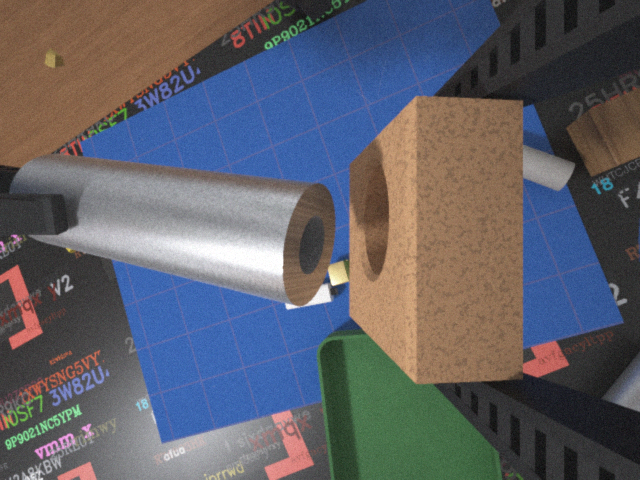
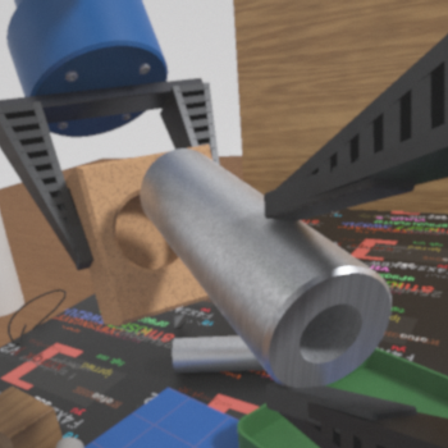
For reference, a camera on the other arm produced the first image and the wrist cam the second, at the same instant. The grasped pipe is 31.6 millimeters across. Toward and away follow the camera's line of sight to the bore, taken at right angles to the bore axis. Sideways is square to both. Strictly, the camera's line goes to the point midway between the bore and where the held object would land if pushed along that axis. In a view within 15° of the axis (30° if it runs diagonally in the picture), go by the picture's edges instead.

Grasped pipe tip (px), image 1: (312, 245)
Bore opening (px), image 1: (370, 220)
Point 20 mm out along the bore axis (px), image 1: (302, 220)
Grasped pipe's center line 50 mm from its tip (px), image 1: (163, 218)
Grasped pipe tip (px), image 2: (180, 190)
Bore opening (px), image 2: (154, 230)
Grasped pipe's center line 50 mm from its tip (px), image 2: (235, 243)
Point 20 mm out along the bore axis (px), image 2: (173, 223)
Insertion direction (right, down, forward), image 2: [-0.38, 0.00, 0.93]
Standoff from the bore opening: 1.81 cm
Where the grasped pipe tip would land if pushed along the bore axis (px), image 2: (162, 200)
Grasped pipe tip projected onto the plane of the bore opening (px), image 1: (381, 245)
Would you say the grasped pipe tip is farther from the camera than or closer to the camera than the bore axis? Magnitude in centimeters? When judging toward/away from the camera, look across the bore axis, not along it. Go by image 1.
Closer, 1.14 cm
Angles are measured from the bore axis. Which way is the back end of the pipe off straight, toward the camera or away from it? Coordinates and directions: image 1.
Away from the camera, by 29°.
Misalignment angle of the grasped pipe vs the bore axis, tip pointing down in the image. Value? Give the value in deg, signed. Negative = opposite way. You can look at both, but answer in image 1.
9
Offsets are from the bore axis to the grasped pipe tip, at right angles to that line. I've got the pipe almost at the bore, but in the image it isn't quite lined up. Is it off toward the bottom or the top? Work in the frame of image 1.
bottom
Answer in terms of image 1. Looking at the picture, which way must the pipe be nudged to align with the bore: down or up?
Up
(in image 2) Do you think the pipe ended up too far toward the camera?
No
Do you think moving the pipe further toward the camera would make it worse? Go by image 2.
No
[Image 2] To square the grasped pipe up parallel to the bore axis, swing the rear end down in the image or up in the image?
Up
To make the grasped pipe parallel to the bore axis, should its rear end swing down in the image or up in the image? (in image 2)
Up
